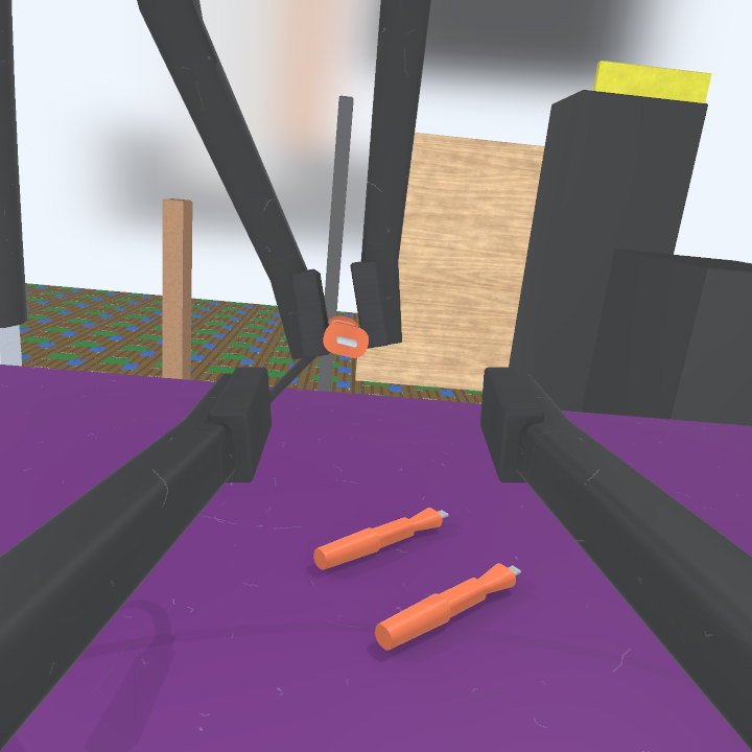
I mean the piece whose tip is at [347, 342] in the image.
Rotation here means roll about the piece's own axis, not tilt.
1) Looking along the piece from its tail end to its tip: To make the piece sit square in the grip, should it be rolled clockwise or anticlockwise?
Clockwise
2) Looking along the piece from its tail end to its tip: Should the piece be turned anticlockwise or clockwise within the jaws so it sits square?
Clockwise
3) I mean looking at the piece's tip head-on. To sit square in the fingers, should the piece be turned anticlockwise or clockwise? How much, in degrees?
Anticlockwise, 23 degrees
